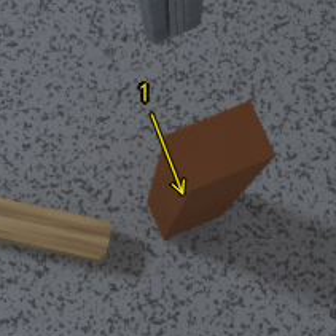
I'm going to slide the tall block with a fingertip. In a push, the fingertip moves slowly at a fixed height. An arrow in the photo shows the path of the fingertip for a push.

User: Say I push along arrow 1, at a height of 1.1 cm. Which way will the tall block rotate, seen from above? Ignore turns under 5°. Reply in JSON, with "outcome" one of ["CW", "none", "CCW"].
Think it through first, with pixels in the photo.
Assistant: The push goes from (151, 114) to (182, 193).
In the photo, it goes mostly down.
The center of mass is at (198, 183). Projected to the push's height, it's at (186, 204).
The push's line passes through the center of mass.
Pushing down, through the center of mass, slides it with almost no turn.
Answer: {"outcome": "none"}
